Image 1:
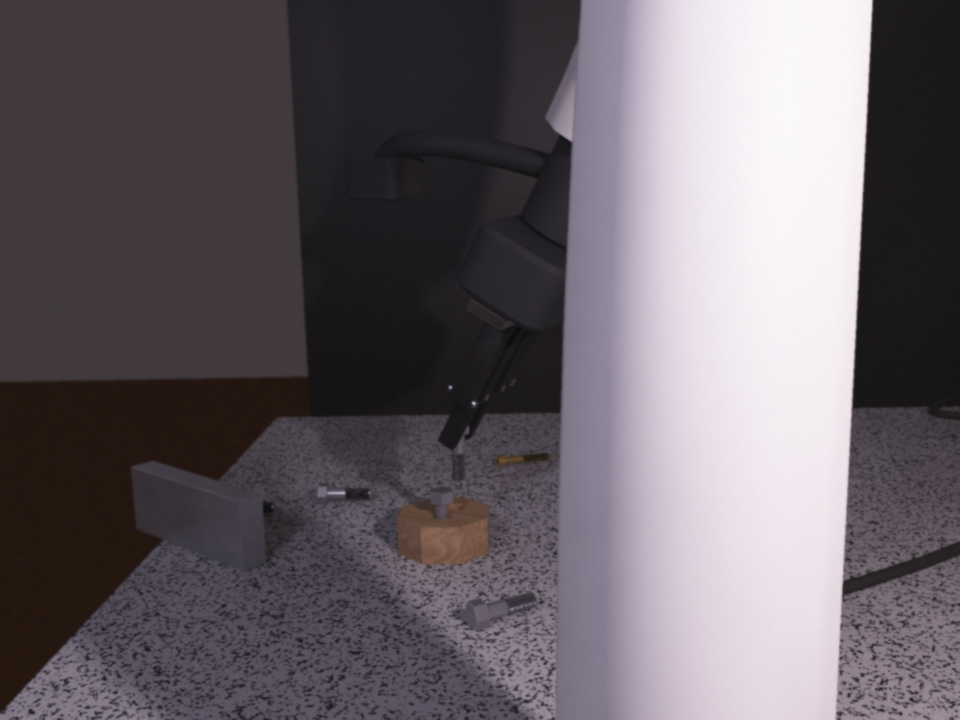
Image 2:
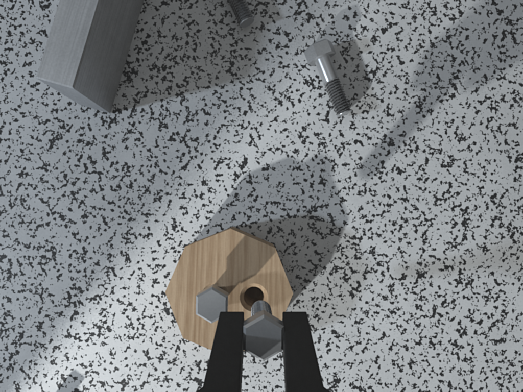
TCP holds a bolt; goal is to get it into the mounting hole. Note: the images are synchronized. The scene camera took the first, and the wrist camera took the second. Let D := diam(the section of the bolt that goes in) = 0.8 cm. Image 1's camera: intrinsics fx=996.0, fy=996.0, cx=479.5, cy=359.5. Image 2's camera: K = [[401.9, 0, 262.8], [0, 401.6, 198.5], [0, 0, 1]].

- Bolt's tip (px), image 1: x=459, y=480
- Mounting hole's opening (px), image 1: x=455, y=506
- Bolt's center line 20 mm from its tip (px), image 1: x=458, y=446
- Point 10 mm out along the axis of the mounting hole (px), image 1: x=454, y=490
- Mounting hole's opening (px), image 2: x=253, y=297
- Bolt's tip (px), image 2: x=261, y=309
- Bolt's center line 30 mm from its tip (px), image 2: x=263, y=333
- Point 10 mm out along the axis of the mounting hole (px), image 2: x=253, y=302
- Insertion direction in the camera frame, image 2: [-0.03, 0.03, 1.00]
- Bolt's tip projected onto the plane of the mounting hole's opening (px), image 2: x=260, y=301
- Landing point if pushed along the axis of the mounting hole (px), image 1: x=459, y=505
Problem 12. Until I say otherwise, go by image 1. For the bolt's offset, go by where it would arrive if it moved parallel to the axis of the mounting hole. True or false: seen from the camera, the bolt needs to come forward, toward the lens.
True
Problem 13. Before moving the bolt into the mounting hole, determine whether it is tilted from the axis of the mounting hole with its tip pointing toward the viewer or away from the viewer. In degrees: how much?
0 degrees
